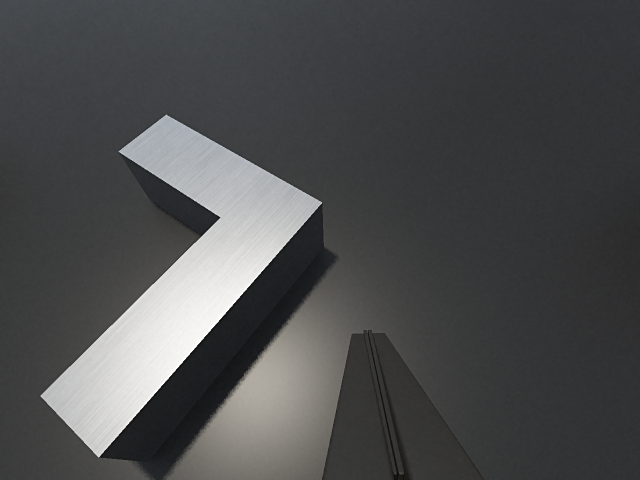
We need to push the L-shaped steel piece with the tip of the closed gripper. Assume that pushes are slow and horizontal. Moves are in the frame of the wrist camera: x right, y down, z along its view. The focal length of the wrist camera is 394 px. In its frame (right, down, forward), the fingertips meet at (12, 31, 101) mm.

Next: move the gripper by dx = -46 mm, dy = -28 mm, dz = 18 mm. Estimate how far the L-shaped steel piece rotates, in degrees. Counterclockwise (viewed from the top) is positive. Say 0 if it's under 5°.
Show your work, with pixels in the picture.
The push goes from (367, 358) to (207, 248).
In the picture, it goes mostly left.
The center of mass is at (208, 257). Projected to the push's height, it's at (201, 245).
The push's line passes through the center of mass.
Pushing left, through the center of mass, slides it with almost no turn.
Answer: 0

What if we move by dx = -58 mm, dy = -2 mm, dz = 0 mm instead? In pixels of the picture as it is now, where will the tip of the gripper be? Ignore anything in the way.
(142, 351)

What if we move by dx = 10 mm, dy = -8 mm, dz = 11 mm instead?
(398, 319)

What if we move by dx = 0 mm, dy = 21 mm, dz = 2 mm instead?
(366, 434)

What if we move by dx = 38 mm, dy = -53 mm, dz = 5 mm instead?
(505, 155)

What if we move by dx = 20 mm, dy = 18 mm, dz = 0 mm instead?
(444, 427)
